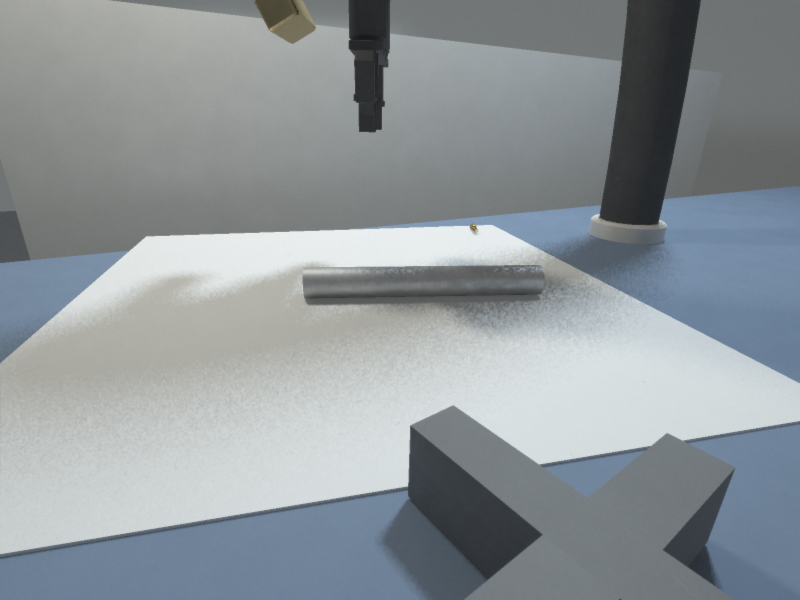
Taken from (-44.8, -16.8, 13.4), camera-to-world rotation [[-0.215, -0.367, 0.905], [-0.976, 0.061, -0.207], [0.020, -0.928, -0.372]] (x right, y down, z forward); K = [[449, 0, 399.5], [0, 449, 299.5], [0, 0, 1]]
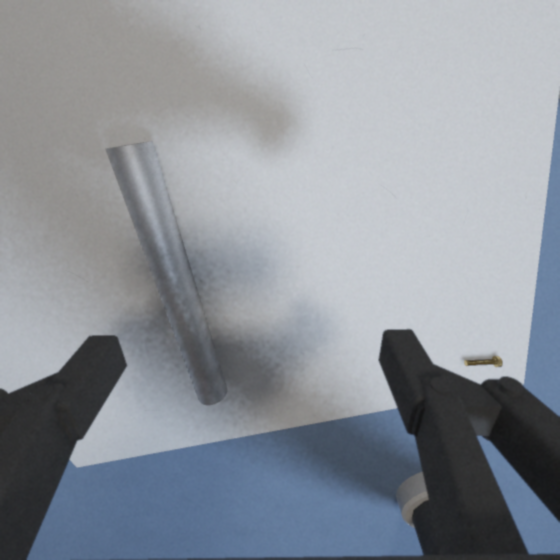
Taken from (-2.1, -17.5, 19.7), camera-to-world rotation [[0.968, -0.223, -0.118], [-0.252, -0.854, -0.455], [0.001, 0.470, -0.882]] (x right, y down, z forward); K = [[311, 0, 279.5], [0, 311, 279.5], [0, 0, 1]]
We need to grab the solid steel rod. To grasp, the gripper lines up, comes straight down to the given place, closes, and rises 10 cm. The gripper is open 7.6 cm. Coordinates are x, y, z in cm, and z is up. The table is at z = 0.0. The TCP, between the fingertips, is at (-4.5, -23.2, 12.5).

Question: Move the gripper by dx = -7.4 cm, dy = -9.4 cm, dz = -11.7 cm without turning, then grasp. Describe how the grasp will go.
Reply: It swings in the fingers, since they grip too far from its center of mass.

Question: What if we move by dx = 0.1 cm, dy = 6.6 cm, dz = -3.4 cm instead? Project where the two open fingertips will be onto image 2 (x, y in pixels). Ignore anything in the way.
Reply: (71, 107) and (327, 99)

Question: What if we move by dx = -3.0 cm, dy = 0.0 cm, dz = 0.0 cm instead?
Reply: (34, 370) and (280, 365)

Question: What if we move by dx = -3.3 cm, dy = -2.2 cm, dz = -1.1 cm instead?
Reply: (84, 392) and (288, 389)

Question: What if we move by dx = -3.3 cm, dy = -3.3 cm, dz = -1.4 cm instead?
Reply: (104, 405) and (295, 401)
